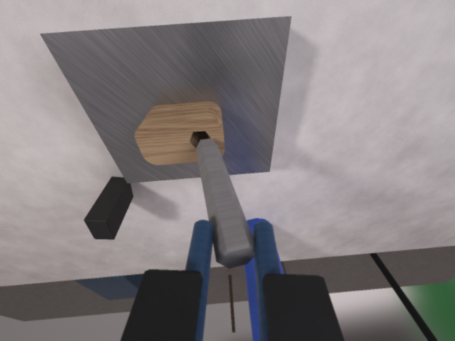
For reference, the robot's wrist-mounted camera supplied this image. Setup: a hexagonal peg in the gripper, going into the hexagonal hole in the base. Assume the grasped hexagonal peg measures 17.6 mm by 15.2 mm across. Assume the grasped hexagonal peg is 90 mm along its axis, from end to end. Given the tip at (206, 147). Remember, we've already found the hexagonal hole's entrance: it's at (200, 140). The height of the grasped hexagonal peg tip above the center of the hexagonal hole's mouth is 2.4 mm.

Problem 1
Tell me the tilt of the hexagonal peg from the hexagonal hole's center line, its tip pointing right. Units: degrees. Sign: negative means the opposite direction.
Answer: -9.1

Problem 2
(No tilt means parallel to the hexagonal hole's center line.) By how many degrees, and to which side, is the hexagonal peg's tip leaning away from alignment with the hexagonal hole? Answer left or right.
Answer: 9.1 degrees, left

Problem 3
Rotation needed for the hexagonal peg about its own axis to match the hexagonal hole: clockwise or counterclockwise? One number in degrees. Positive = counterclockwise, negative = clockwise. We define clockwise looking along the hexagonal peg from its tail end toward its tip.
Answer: 2.1

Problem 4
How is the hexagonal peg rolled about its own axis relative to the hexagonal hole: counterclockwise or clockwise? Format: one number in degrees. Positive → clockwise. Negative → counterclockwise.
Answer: 2.1

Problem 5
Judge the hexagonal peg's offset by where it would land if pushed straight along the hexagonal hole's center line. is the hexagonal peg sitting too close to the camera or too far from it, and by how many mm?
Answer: too far from the camera, 4.3 mm
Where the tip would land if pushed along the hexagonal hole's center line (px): (206, 145)
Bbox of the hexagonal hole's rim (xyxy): [189, 131, 211, 149]
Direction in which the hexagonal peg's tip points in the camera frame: [-0.23, -0.60, 0.77]

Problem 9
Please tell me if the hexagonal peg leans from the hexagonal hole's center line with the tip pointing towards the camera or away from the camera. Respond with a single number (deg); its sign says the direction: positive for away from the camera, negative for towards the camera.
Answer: 3.8

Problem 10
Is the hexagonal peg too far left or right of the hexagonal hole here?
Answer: right

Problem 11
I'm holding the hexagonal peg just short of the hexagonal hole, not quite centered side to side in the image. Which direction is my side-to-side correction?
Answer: Leftward.
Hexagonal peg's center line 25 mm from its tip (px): (211, 165)
